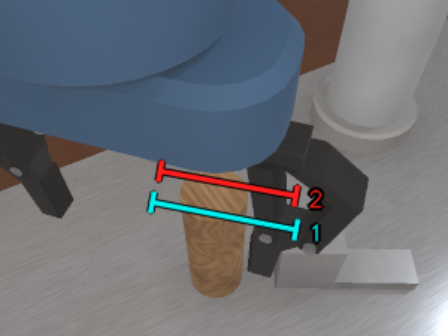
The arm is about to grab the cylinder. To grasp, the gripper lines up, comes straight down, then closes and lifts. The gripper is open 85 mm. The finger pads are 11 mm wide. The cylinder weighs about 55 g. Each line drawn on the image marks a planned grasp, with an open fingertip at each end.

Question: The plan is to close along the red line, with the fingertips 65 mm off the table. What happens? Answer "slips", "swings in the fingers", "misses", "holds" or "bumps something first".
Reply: misses
